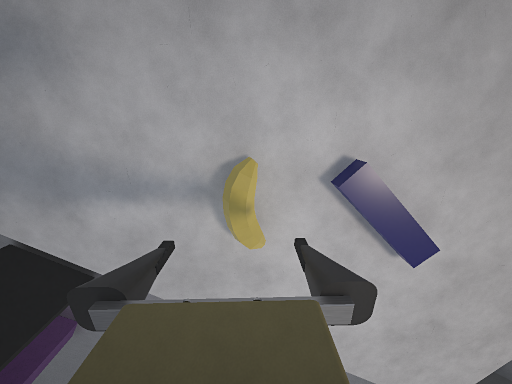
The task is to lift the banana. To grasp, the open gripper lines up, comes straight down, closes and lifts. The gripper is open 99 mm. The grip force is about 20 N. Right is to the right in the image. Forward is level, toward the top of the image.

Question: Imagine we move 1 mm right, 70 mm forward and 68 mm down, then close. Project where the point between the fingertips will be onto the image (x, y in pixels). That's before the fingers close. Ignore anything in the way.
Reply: (239, 149)

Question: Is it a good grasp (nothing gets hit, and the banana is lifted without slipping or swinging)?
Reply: No
